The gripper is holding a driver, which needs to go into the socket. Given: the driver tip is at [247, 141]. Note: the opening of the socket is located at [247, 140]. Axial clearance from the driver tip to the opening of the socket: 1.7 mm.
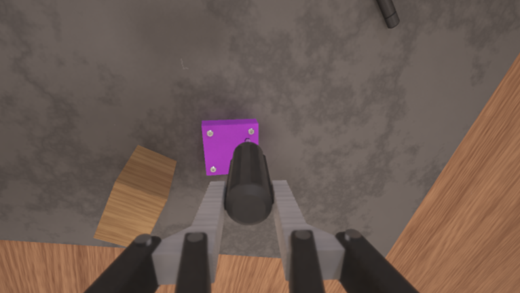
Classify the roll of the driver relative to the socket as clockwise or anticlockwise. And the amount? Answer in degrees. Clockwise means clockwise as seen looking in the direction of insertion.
Can't tell exactly from this view: somewhere between 24 degrees clockwise and 21 degrees anticlockwise. A closer look or another angle would help.

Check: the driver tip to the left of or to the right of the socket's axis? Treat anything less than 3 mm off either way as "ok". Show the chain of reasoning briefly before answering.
Tip at [247, 141], socket at [247, 140]
Gap along the axis ≈ 1.7 mm
Pushed straight in, it lands at [247, 140]
Its miss has a component of 0.2 px to the right
Scale that way ≈ 1.31 px/mm
Offset = 0.2 / 1.31 = 0.2 mm
Answer: ok

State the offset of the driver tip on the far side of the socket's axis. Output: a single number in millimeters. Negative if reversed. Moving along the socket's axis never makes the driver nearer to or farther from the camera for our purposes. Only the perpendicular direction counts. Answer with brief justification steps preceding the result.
Tip at [247, 141], socket at [247, 140]
Gap along the axis ≈ 1.7 mm
Pushed straight in, it lands at [247, 140]
Its miss has a component of 0.2 px nearer to the camera
Scale that way ≈ 1.23 px/mm
Offset = 0.2 / 1.23 = 0.2 mm
Answer: -0.2

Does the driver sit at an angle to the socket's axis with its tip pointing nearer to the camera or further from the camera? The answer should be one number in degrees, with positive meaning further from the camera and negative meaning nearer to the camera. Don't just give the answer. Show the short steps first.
Tip at [247, 141]
50 mm back along its center line: [248, 164]
If it were straight, that would be at [258, 171]
The difference has a component of 9.8 px nearer to the camera
At about 1.5 px/mm, that's 9.8 / 1.5 = 6.5 mm
Its back end leans asin(6.5 / 50) = 7° that way, so its tip points further from the camera
Answer: 7

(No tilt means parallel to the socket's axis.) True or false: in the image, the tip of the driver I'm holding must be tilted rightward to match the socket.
False

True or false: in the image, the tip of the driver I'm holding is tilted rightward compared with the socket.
True
